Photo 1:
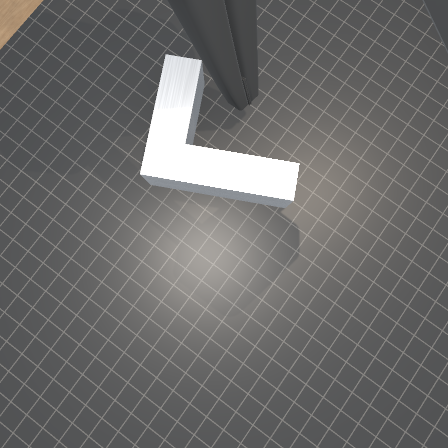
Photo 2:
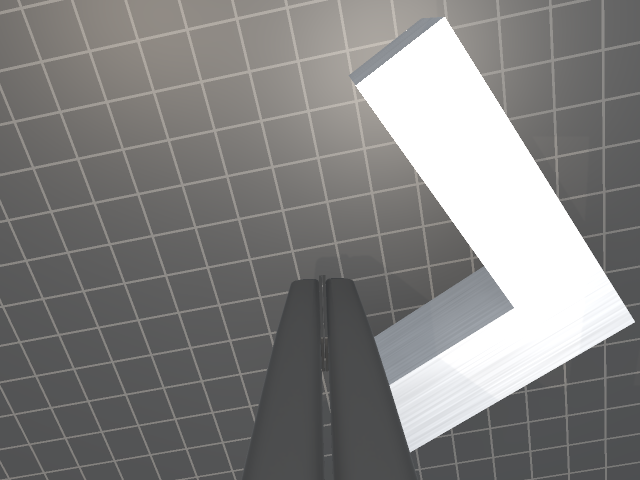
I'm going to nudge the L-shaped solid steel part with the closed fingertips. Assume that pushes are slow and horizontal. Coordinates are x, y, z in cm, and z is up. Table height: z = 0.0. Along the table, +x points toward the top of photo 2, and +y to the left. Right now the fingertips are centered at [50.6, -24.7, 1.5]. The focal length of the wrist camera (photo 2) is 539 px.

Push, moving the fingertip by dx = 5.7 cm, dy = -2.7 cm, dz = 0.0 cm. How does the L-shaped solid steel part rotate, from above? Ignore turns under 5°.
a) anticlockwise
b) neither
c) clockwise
c

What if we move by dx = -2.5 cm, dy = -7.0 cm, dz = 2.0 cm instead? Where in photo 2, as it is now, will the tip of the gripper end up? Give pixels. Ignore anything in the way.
[613, 423]
